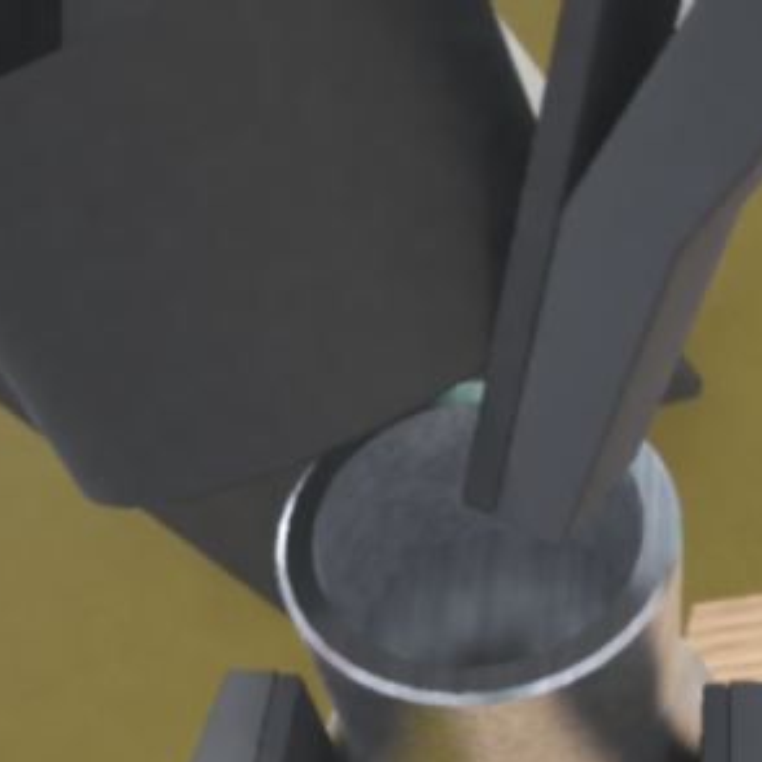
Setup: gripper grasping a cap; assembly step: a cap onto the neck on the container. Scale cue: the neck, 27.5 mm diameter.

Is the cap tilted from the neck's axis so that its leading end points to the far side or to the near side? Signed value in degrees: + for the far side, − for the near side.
-30
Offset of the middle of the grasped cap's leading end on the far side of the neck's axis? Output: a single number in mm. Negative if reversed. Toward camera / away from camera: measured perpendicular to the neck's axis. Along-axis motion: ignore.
4.7
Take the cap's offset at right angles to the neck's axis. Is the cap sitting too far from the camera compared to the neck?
Yes
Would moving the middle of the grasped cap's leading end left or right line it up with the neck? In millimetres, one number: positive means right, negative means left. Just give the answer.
6.1
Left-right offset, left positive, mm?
6.1 mm
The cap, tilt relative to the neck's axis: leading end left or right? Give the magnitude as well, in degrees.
Right, 12°
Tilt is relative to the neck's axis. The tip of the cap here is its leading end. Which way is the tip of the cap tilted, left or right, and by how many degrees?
Right, 12 degrees
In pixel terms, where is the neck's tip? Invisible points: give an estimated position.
(478, 524)
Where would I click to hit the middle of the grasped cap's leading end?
(337, 362)
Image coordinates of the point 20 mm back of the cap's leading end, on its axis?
(163, 25)
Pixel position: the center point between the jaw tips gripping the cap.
(236, 363)
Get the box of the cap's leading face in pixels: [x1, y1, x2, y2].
[85, 241, 592, 510]
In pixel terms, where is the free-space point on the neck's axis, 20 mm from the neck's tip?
(432, 302)
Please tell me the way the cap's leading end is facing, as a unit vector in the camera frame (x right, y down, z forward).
[0.36, 0.80, 0.48]
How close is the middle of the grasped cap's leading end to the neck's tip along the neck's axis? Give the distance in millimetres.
12.7 mm
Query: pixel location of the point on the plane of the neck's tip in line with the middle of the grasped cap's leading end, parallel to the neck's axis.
(378, 494)
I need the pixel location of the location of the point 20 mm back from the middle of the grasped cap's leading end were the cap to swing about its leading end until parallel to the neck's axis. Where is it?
(245, 62)
